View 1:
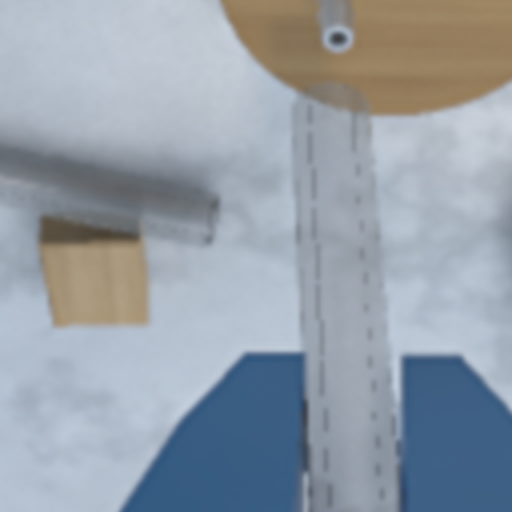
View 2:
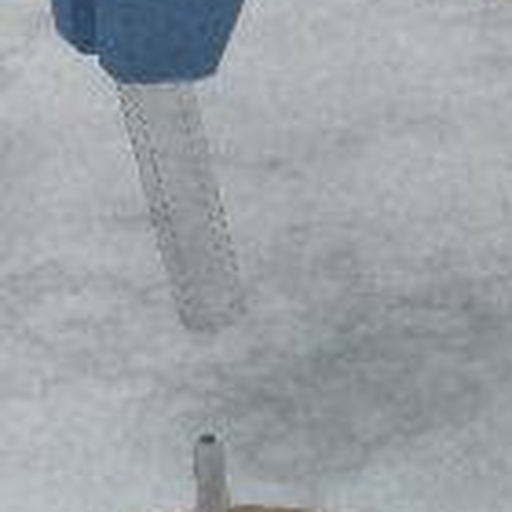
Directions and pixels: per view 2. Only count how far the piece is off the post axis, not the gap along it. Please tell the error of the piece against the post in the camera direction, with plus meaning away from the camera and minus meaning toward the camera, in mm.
+2.4 mm
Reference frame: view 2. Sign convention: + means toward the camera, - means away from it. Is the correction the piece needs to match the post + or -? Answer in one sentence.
The correction is +.
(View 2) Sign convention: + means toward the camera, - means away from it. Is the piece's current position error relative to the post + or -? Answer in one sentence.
The error is -.
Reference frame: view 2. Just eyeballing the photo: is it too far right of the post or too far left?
It's too far right.
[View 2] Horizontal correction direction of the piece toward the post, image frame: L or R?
L
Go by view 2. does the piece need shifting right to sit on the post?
no
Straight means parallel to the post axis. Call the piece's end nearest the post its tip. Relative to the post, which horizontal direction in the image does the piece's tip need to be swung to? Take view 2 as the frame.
Left
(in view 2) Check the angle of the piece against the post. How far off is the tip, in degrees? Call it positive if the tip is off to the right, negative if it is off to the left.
+8°
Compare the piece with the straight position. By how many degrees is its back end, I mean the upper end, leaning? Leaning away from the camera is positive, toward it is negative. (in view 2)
-4°
